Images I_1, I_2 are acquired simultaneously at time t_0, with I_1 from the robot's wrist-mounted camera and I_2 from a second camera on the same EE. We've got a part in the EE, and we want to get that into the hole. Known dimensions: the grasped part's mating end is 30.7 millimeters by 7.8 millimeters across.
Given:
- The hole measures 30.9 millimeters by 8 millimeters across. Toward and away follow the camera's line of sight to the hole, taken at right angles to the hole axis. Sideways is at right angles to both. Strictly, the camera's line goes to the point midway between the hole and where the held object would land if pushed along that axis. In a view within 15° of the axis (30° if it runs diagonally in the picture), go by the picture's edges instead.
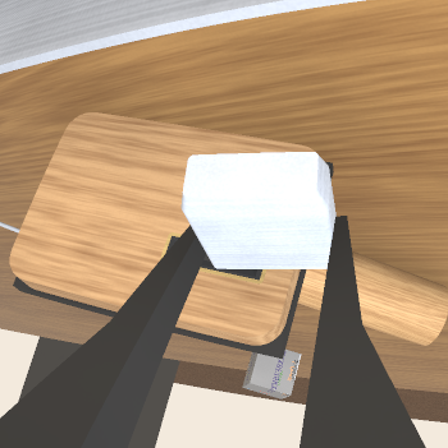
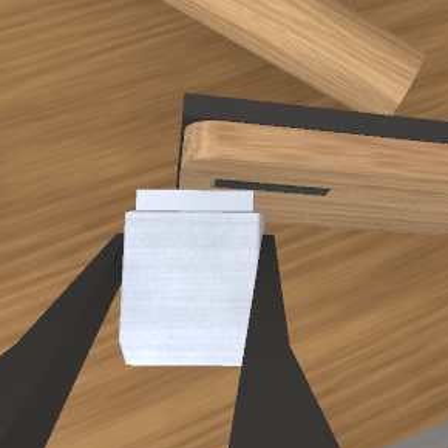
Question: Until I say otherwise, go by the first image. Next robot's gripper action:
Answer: Tilt the part's tail end 2.4° toward the viewer, pivoting on its leading end. Roll it 12.2° clockwise, as seen from its tail end. Shift the part 17.4 mm to the left and 9.9 mm away from the viewer. Then slide it straight in.
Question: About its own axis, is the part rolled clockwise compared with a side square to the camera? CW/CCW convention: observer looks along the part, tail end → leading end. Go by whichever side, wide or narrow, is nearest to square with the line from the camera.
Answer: yes
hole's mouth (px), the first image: [214, 257]
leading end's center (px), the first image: [279, 257]
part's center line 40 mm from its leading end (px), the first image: [254, 185]
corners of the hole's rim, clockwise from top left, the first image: [171, 235], [267, 255], [259, 280], [163, 259]
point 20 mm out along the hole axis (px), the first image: [198, 228]
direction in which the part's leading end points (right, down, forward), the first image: [0.01, 0.46, 0.89]
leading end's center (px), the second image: [197, 192]
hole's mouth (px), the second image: [272, 187]
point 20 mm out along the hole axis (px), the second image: [269, 260]
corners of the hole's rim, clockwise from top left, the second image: [216, 178], [331, 188], [324, 196], [213, 186]
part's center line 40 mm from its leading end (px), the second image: [192, 343]
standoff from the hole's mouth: 2.2 mm
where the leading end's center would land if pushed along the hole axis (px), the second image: [198, 184]
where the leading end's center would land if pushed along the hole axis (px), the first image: [280, 260]
